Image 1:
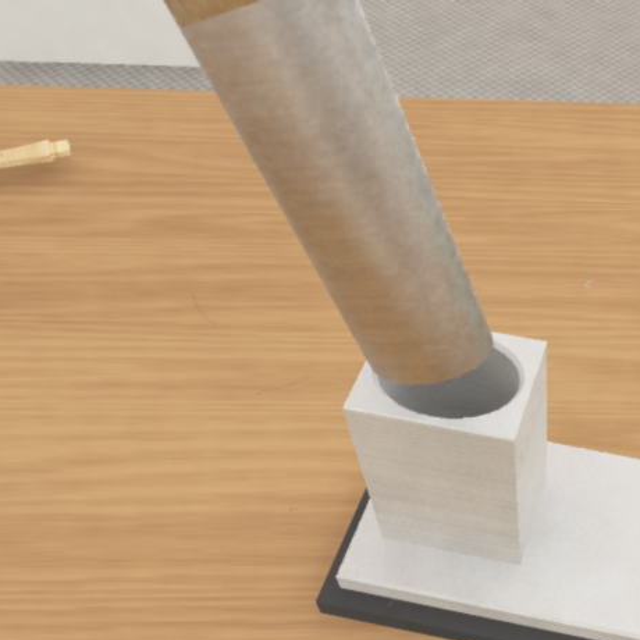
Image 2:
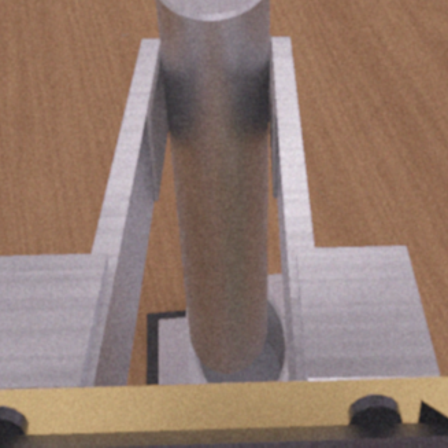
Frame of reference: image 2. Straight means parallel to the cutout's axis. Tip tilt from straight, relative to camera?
15° toward the camera.
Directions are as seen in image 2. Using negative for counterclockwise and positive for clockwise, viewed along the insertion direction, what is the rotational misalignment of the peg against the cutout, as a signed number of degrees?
+3°
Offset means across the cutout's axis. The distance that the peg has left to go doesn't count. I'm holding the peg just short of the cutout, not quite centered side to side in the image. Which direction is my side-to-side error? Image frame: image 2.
Leftward.
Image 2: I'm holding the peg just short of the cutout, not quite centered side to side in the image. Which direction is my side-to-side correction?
Rightward.
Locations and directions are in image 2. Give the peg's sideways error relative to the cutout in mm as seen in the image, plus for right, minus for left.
-2.9 mm
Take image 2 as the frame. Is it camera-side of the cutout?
No.
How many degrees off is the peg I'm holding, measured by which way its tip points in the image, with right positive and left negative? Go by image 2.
-2°
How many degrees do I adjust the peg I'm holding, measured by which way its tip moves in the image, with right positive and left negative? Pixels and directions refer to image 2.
2°
